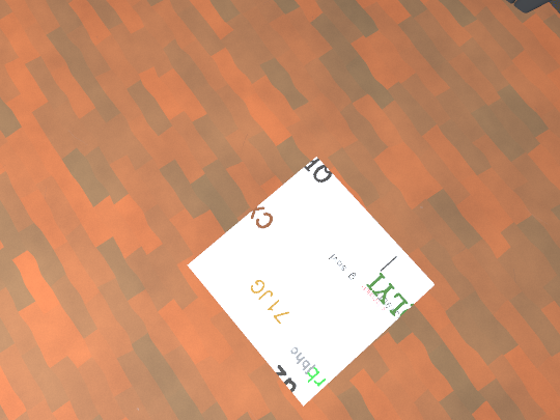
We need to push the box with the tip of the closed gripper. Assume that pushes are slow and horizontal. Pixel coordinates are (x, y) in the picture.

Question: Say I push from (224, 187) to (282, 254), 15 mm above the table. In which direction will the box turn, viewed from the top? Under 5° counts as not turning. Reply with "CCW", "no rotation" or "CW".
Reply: no rotation
